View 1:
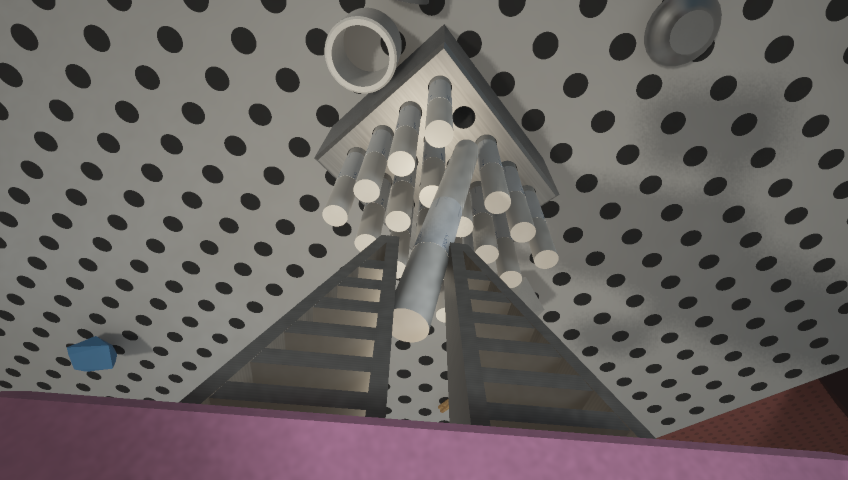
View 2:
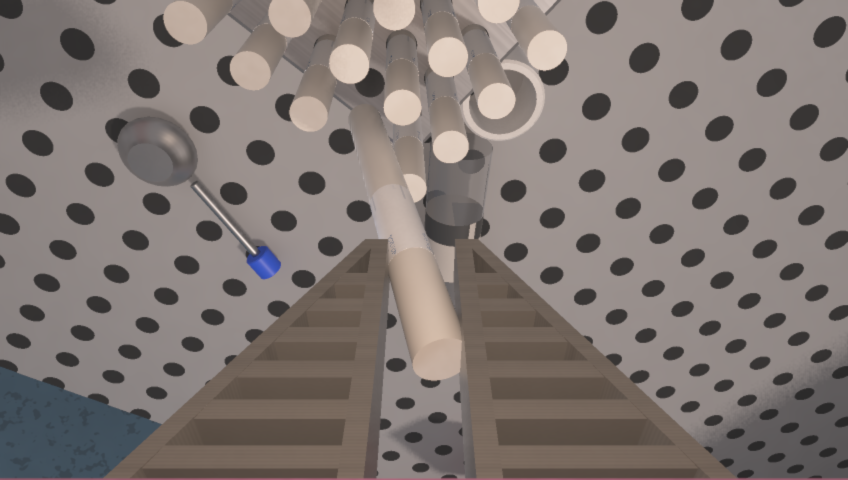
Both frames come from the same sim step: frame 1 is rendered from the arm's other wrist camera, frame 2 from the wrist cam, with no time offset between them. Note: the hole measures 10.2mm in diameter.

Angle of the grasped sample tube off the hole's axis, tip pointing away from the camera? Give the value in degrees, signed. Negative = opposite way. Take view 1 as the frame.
3

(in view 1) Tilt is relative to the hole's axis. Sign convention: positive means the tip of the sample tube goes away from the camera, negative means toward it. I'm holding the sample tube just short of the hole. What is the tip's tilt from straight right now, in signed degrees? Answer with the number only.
3

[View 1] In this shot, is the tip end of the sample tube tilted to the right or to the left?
It's tilted to the right.

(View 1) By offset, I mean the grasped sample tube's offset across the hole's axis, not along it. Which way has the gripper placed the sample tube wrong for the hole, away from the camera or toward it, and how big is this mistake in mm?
Away from the camera, 1.3 mm.
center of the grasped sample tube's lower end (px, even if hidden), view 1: (466, 150)
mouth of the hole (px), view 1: (463, 117)
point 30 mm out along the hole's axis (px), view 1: (466, 144)
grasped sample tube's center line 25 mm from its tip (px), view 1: (457, 178)
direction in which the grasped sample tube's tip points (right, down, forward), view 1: [0.21, -0.55, 0.81]
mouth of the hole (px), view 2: (369, 82)
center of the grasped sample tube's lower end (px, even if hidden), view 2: (364, 118)
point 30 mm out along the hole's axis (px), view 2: (365, 119)
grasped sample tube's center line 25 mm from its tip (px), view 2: (376, 157)
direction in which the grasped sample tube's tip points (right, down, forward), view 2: [-0.22, -0.58, 0.79]
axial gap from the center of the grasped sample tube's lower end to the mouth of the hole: 3.19 cm
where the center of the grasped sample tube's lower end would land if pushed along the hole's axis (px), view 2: (368, 79)
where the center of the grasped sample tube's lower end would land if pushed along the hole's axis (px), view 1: (463, 120)
